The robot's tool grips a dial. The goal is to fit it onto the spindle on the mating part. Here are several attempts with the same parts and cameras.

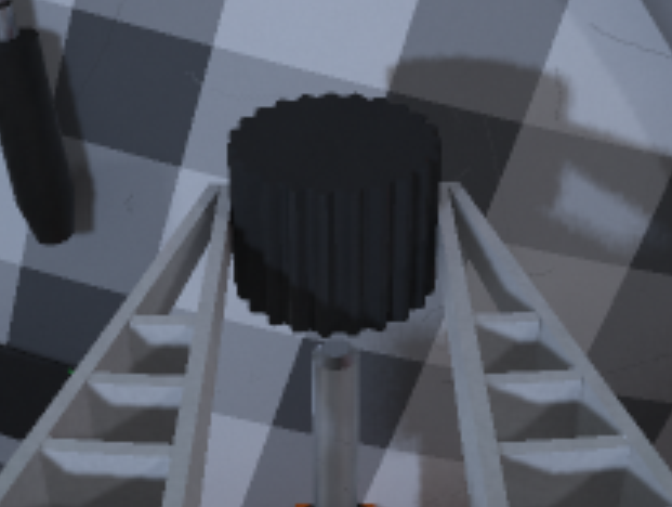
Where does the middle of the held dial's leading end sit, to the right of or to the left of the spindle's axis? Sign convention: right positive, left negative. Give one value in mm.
0

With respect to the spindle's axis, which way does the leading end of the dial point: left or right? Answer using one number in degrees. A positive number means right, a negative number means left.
0

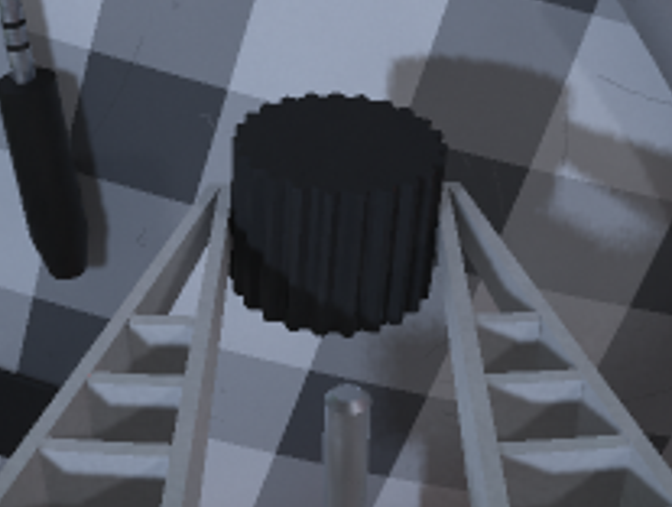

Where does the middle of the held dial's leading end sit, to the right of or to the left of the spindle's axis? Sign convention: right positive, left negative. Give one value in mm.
-2

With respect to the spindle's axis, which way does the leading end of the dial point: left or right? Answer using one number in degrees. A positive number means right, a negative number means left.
-3
